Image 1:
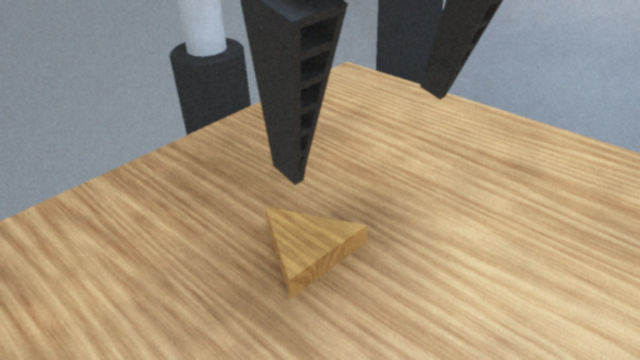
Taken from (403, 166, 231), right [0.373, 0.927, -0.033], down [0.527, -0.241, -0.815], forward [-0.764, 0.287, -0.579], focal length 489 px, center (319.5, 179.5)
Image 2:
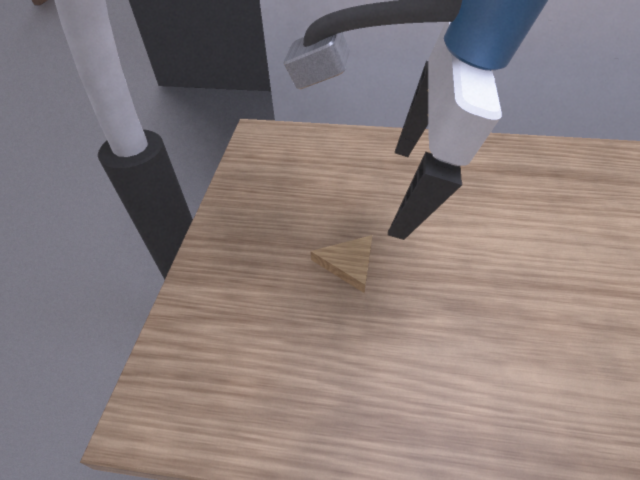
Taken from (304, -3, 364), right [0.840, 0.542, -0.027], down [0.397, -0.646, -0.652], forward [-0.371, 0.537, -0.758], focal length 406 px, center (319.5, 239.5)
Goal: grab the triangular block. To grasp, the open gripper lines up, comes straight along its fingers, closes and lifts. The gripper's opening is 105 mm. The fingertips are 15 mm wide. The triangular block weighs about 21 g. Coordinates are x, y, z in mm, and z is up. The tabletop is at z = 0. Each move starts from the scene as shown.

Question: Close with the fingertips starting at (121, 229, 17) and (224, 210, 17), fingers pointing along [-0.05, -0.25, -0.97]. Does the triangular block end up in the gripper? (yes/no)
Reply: no

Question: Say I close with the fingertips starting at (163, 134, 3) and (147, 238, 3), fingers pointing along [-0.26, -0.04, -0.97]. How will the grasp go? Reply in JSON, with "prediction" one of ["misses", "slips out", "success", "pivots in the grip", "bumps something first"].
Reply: {"prediction": "bumps something first"}
